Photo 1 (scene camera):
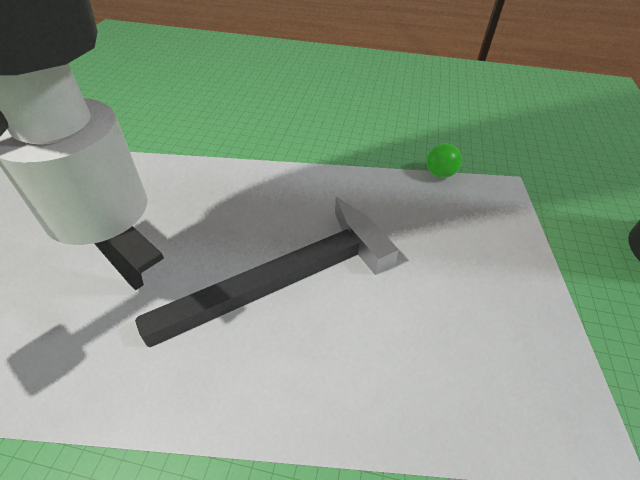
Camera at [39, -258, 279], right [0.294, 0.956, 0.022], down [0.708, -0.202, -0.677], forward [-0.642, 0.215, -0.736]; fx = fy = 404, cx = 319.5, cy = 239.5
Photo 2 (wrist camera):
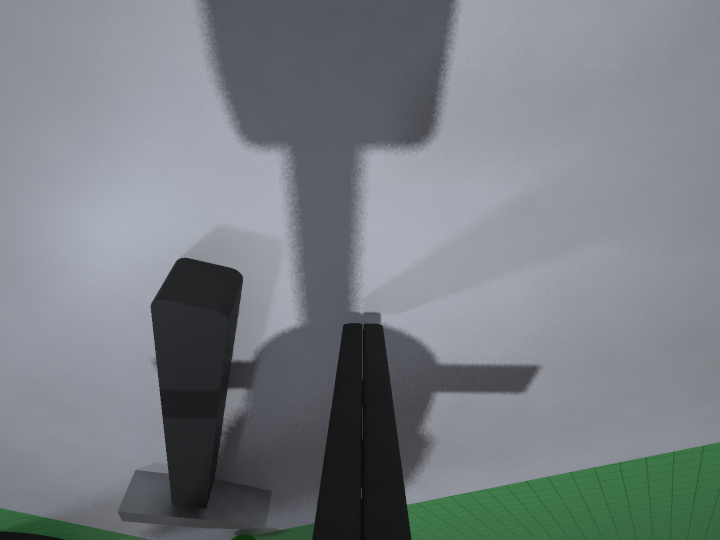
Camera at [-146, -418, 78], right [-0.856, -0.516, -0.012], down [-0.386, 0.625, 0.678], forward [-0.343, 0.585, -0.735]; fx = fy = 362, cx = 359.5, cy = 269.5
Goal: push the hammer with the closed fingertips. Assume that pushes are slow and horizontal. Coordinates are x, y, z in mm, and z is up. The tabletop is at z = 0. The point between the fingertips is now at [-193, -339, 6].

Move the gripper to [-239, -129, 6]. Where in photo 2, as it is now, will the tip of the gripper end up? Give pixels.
[262, 509]

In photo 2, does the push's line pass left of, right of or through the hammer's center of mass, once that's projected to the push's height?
Right of it

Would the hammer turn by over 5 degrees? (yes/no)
yes

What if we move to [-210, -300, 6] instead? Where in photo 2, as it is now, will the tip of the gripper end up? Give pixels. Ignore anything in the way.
[346, 394]

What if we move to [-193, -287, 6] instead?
[295, 398]

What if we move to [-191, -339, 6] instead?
[357, 327]
